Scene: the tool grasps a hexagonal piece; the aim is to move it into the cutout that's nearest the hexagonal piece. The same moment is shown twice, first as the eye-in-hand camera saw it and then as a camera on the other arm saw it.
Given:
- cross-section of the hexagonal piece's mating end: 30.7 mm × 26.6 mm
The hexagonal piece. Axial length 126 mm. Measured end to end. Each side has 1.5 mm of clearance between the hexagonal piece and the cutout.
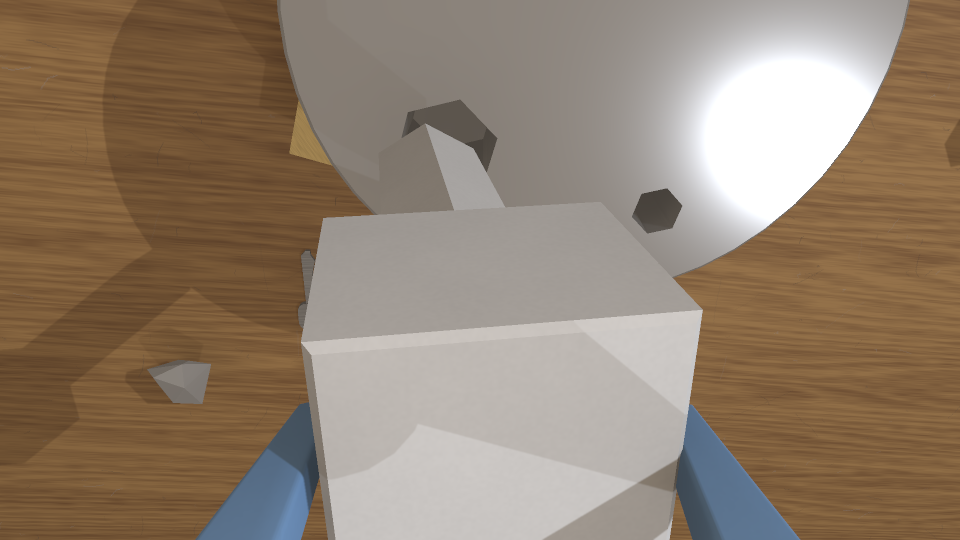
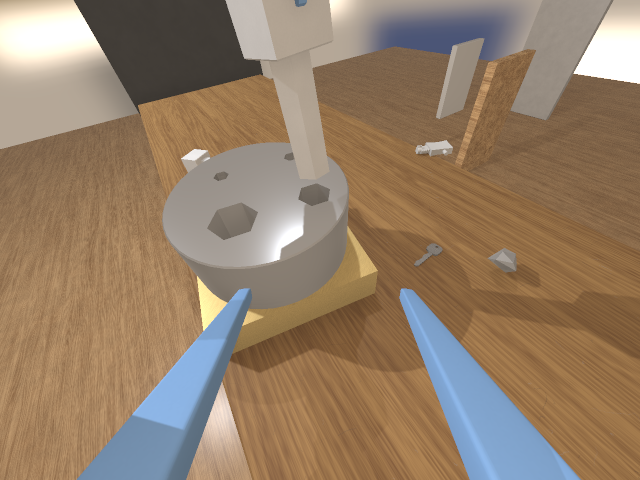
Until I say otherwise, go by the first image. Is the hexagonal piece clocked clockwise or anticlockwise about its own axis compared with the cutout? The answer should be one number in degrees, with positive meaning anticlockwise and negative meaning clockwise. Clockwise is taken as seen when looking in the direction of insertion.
17

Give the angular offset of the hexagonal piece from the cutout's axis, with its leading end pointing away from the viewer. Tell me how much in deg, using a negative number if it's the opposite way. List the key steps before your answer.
Leading end at (427, 177)
50 mm back along its center line: (444, 243)
If it were straight, that would be at (409, 250)
The difference has a component of 13.3 px toward the viewer
At about 4.16 px/mm, that's 13.3 / 4.16 = 3.2 mm
Its rear end leans asin(3.2 / 50) = 4° that way, so its leading end points away from the viewer
Final answer: 4

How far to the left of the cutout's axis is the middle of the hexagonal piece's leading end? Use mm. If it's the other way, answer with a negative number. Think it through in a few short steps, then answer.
Leading end at (427, 177), cutout at (445, 150)
Gap along the axis ≈ 30.0 mm
Pushed straight in, it lands at (434, 147)
Its miss has a component of 11.5 px to the left
Scale that way ≈ 3.1 px/mm
Offset = 11.5 / 3.1 = 3.7 mm
Final answer: 3.7

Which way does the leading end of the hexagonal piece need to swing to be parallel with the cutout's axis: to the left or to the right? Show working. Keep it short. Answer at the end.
Leading end at (427, 177)
50 mm back along its center line: (444, 243)
If it were straight, that would be at (409, 250)
The difference has a component of 33.0 px to the right
At about 4.6 px/mm, that's 33.0 / 4.6 = 7.2 mm
Its rear end leans asin(7.2 / 50) = 8° that way, so its leading end points to the left
Final answer: right
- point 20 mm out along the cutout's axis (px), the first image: (442, 169)
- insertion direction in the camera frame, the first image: [0.01, -0.44, 0.90]
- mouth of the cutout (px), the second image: (314, 194)
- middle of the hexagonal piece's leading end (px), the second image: (313, 170)
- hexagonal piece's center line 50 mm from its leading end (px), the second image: (300, 112)
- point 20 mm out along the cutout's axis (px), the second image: (312, 177)
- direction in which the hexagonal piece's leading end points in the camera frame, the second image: [0.17, 0.69, 0.70]
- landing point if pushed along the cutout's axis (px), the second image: (315, 196)

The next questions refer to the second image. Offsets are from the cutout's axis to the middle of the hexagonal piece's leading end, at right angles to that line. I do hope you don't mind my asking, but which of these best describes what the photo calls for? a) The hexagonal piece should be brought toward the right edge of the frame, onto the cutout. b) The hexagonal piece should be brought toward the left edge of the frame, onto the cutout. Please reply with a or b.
b

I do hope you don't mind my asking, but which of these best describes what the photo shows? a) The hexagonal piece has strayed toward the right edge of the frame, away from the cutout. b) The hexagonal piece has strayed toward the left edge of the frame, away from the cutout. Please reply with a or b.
a

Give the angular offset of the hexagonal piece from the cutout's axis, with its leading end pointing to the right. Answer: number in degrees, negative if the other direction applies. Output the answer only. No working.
6

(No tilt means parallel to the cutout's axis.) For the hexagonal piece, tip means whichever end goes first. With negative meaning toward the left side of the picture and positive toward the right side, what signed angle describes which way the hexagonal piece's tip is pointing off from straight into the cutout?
+6°
